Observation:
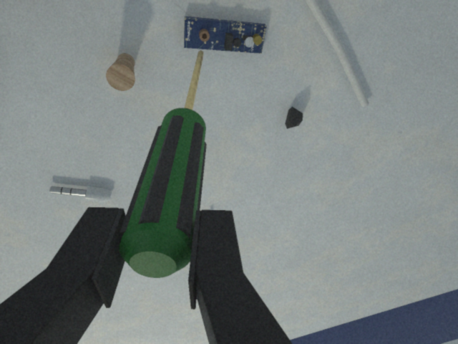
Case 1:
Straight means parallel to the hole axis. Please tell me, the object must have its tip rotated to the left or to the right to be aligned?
To the left.
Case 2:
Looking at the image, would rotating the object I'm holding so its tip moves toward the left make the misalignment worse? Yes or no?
No
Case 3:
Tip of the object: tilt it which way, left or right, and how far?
8° to the left
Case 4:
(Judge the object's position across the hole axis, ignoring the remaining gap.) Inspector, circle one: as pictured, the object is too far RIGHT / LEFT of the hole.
Left
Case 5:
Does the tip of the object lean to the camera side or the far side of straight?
It leans to the far side, by 3°.
